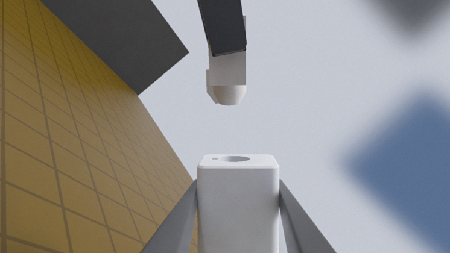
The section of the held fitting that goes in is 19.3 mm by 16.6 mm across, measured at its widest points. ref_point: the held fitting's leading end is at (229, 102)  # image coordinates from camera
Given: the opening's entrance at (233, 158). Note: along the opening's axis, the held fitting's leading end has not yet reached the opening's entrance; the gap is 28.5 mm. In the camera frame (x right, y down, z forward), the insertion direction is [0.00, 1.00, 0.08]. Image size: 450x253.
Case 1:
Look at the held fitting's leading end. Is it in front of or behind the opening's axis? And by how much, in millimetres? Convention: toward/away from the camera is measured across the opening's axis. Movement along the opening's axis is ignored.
Hard to tell from this view: somewhere between 2 mm in front and 11 mm behind. A closer look or another angle would help.
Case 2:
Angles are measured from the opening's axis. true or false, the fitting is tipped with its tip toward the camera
false
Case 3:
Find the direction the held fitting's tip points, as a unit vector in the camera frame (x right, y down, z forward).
[0.01, 0.94, 0.34]
